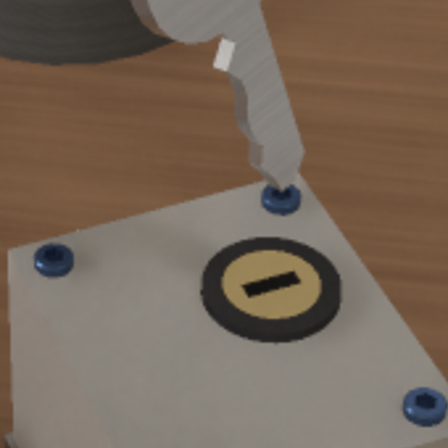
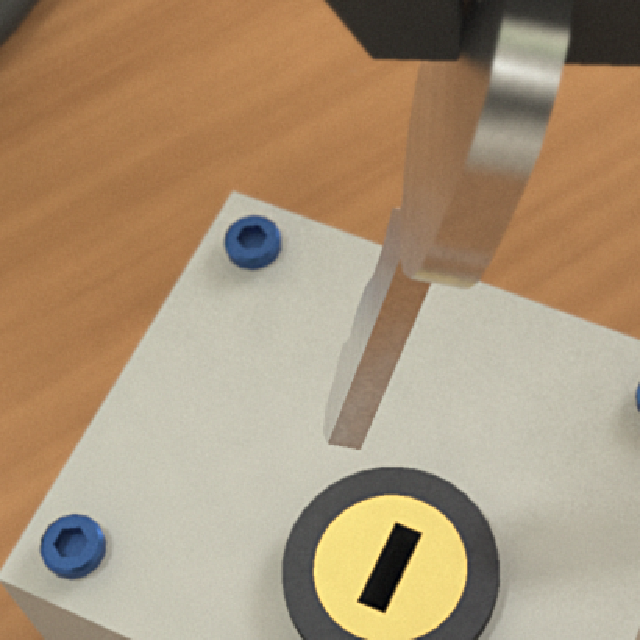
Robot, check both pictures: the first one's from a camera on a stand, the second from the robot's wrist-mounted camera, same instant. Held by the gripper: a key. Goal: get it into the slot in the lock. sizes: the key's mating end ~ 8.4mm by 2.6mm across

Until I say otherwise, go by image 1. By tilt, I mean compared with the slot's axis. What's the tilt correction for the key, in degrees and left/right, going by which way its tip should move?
18° left
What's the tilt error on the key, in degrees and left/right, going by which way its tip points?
18° right
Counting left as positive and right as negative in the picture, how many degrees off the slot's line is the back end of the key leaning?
18°
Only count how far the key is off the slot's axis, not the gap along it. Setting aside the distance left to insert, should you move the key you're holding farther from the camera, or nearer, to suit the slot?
Farther
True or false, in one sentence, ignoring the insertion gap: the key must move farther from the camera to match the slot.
True, it must move farther from the camera.
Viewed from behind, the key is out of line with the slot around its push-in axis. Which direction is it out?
Counterclockwise
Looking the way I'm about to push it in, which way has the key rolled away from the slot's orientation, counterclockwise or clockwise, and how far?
Counterclockwise, 21°.
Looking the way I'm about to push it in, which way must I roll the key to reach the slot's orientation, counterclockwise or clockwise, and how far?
Clockwise, 21°.
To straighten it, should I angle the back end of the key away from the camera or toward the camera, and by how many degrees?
Toward the camera, 4 degrees
